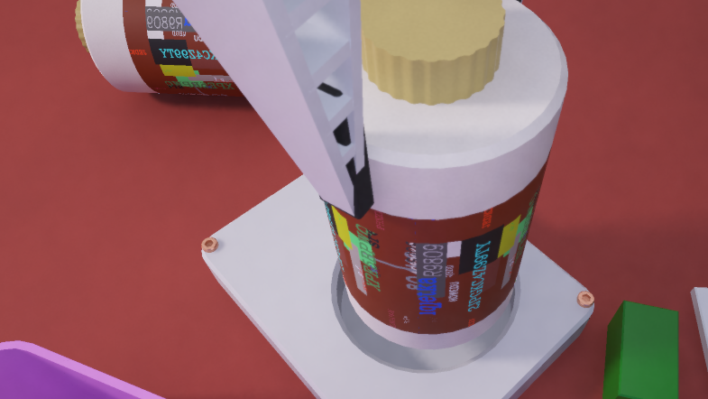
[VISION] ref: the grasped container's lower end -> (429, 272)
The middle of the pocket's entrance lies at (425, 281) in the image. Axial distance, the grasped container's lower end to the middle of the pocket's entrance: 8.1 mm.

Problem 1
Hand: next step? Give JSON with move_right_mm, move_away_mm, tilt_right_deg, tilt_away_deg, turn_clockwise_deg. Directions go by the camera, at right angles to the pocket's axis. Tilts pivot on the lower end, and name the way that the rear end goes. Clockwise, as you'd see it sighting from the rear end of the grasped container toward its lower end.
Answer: {"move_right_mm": -1.6, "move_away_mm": 0.1, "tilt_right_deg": 0, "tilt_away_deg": 0, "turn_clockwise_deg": 0}
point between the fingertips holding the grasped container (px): (428, 107)
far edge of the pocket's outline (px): (425, 209)
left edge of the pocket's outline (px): (336, 282)
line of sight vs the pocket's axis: 28°
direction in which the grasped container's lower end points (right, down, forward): [0.00, 0.54, 0.84]
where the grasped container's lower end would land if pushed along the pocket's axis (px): (429, 282)
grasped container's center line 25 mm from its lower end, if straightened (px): (430, 236)
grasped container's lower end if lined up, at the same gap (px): (425, 271)
